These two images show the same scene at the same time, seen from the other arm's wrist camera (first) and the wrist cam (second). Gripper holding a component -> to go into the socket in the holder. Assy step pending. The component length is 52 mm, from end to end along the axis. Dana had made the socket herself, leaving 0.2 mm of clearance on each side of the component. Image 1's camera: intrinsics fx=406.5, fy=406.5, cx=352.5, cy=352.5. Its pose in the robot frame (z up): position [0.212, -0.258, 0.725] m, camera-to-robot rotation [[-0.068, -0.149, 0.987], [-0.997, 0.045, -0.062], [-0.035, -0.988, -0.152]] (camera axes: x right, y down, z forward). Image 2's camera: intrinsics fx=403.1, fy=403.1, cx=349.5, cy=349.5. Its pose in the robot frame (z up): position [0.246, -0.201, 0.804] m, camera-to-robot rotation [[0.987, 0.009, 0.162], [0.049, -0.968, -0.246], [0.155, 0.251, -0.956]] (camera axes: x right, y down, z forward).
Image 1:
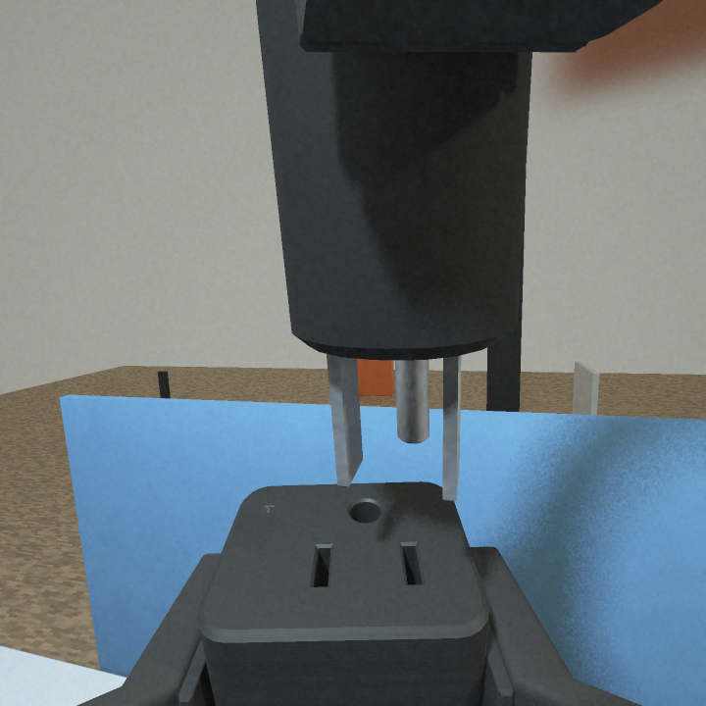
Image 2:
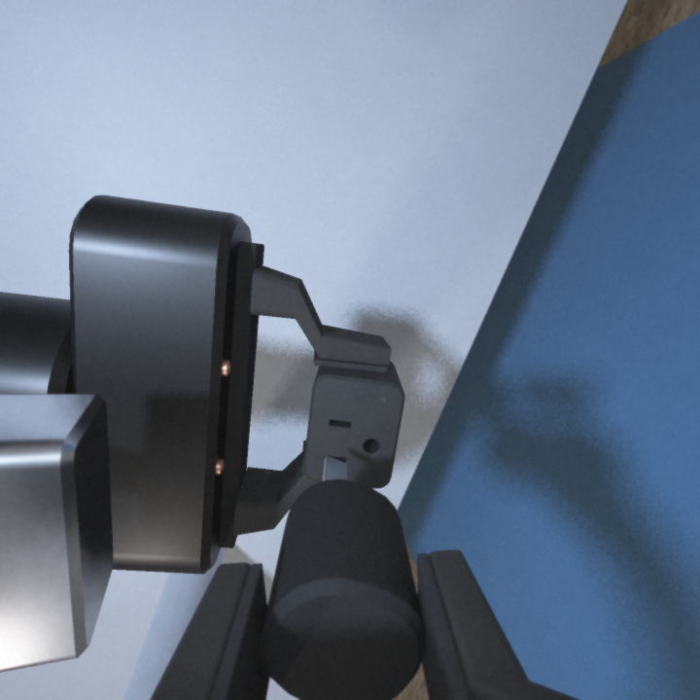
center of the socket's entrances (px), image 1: (366, 536)
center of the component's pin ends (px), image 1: (406, 458)
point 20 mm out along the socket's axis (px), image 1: (361, 420)
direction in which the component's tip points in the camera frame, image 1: [0.06, 0.96, 0.29]
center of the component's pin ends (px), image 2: (343, 485)
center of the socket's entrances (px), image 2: (353, 444)
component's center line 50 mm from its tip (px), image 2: (343, 645)
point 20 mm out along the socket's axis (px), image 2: (353, 477)
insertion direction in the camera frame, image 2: [0.01, -0.23, 0.97]
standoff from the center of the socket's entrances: 15.1 mm
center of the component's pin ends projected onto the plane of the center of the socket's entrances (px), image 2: (344, 460)
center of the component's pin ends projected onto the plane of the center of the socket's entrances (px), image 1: (406, 546)

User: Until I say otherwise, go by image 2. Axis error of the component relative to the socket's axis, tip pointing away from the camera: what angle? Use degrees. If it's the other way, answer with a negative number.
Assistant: 1

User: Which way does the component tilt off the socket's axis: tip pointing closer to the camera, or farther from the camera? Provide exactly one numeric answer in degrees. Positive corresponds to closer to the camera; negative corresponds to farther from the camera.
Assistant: -1

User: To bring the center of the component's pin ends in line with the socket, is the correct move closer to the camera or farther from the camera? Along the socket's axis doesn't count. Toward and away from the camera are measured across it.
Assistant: closer

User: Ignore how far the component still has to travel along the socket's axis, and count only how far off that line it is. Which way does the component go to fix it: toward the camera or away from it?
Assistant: Toward the camera, 5.7 mm.

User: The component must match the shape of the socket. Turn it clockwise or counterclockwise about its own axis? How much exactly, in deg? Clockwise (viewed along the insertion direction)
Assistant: counterclockwise, 16°

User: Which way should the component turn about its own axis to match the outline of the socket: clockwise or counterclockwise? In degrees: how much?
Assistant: counterclockwise, 16°

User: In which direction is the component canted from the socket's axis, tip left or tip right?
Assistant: left

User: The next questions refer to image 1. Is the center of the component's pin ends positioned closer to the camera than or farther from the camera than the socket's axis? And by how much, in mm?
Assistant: closer, 1.9 mm
